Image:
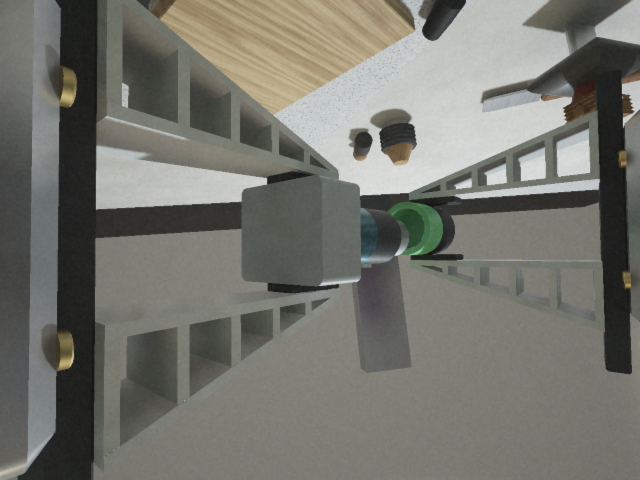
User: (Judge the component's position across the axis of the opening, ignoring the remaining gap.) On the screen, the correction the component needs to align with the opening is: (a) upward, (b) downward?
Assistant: (a) upward
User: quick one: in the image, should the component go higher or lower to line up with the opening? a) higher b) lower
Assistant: a
